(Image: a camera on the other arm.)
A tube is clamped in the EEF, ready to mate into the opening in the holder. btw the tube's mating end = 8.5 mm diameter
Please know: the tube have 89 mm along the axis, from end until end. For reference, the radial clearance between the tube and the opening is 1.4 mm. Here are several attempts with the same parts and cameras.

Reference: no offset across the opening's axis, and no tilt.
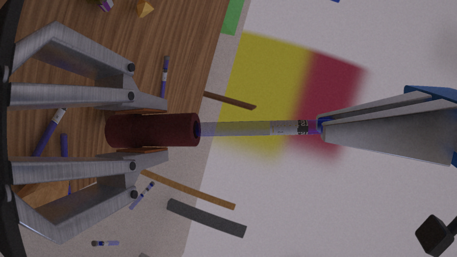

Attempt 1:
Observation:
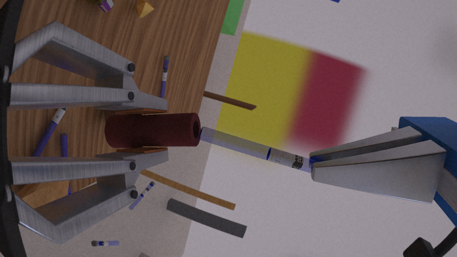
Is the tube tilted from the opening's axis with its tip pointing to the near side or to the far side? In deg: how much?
Near side, 10.3°
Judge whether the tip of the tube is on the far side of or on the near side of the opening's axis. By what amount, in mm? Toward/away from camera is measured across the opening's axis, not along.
Far side, 1 mm
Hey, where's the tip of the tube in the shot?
(200, 132)
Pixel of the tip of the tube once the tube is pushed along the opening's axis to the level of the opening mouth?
(196, 132)
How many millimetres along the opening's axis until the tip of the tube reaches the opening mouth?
3 mm

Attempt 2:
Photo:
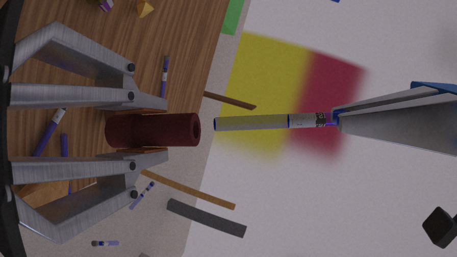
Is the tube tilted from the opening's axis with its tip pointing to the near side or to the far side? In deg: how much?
Near side, 3.6°
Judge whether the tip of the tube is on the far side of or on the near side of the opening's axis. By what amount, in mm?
Near side, 1 mm
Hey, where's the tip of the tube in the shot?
(214, 124)
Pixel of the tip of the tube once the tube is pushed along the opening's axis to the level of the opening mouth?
(195, 124)
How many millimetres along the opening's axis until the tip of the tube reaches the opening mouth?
12 mm

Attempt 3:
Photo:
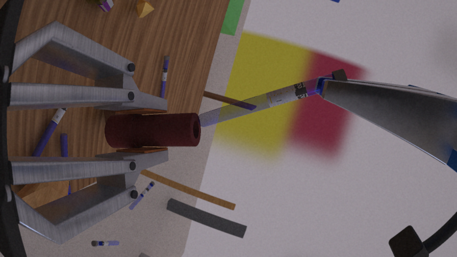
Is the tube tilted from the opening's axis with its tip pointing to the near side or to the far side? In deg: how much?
Far side, 10.8°
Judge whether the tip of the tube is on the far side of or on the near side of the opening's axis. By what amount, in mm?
Far side, 3 mm
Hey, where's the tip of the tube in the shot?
(201, 121)
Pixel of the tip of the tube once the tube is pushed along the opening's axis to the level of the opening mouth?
(197, 121)
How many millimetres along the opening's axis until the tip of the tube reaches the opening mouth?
3 mm

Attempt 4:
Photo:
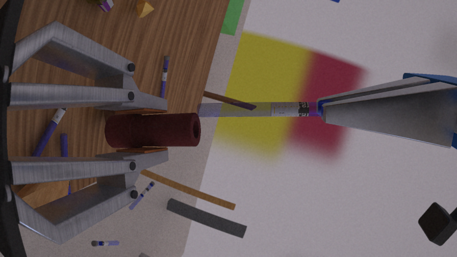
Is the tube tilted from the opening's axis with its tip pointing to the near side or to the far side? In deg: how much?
Near side, 1.0°
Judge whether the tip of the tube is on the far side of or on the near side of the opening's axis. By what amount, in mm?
Far side, 1 mm
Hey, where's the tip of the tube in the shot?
(198, 110)
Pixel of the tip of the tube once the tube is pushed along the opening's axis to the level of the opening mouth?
(195, 110)
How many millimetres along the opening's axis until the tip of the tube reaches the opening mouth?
2 mm

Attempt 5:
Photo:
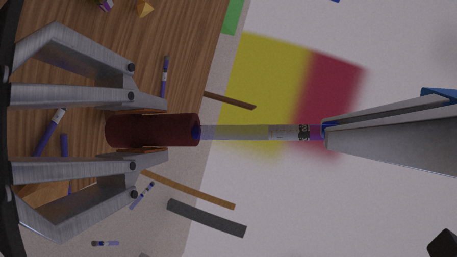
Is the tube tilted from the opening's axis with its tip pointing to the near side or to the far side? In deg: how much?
Far side, 5.3°
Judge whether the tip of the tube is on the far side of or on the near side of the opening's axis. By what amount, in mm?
Near side, 5 mm
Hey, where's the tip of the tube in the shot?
(194, 132)
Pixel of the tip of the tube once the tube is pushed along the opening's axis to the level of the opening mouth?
(193, 132)
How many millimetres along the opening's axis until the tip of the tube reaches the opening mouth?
1 mm

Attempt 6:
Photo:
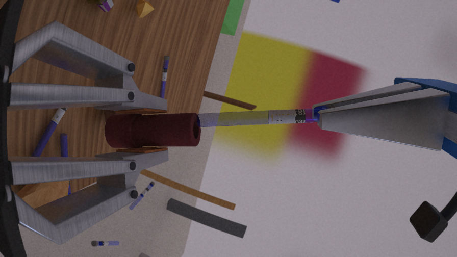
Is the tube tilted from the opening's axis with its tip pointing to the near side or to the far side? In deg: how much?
Near side, 2.5°
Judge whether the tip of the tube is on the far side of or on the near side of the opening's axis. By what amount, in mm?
Far side, 4 mm
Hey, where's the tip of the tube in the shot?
(198, 120)
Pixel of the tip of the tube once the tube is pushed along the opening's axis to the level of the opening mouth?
(198, 120)
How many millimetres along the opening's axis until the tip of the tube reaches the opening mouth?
0 mm

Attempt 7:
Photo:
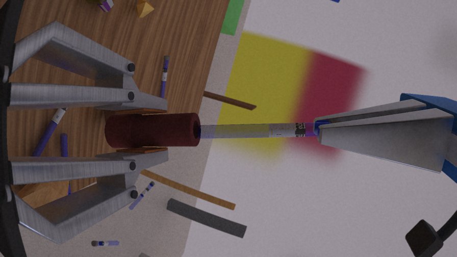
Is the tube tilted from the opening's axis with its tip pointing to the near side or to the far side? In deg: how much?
0.0°
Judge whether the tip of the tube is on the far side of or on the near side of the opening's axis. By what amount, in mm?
Far side, 7 mm
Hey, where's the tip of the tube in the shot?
(199, 131)
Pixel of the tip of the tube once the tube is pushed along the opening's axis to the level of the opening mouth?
(199, 131)
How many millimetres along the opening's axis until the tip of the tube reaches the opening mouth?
0 mm
